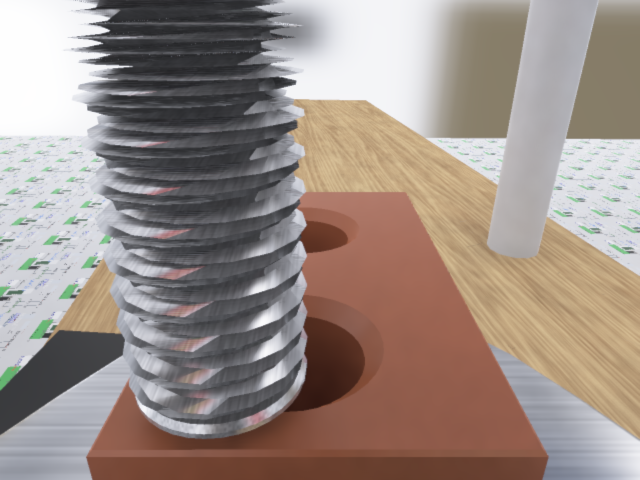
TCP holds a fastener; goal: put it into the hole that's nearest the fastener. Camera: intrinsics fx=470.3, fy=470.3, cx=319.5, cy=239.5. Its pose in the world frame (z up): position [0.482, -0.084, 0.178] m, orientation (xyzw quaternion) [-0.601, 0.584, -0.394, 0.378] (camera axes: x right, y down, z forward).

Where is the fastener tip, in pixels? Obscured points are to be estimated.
(223, 377)
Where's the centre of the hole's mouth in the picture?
(289, 342)
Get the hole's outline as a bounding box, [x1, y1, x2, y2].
[212, 302, 365, 395]
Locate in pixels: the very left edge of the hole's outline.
(212, 349)
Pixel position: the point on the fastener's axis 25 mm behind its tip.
(194, 101)
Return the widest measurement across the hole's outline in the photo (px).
153 px
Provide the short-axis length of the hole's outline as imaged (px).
93 px
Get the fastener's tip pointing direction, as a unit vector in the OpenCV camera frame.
[0.00, 0.91, 0.41]
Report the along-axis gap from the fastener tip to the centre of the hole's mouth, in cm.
0.18 cm
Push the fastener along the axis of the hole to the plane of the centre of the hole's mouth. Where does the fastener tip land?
(224, 392)
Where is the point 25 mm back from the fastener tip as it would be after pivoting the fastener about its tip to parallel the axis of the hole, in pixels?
(194, 101)
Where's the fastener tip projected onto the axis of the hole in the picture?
(289, 329)
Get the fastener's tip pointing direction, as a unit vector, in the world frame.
[0.00, -0.03, -1.00]
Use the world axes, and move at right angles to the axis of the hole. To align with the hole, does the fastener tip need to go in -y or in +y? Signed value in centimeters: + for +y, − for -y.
-0.57
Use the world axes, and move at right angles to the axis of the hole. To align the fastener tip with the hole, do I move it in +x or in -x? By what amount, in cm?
+x, 0.79 cm
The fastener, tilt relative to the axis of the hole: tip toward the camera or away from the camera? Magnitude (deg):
0 degrees
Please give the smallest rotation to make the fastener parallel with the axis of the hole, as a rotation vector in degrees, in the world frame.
[0, 0, 0]
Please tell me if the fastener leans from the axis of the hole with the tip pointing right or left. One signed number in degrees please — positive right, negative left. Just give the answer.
0
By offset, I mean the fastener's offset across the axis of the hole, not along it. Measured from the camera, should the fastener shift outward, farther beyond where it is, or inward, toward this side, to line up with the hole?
Outward
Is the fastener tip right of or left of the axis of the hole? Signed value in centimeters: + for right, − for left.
-0.69
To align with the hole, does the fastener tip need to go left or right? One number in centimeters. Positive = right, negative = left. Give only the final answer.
0.69
